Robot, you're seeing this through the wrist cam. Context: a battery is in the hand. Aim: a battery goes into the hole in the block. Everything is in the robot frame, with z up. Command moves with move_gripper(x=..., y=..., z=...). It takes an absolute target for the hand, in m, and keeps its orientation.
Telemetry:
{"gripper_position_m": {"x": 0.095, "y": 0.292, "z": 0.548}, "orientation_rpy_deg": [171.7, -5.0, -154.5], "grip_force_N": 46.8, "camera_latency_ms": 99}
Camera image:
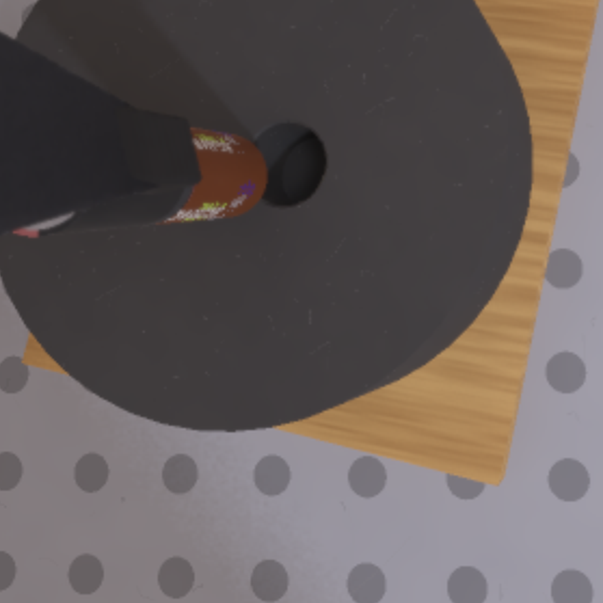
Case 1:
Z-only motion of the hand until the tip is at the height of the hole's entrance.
move_gripper(x=0.095, y=0.292, z=0.544)
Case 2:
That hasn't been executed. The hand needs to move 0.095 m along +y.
move_gripper(x=0.095, y=0.387, z=0.548)
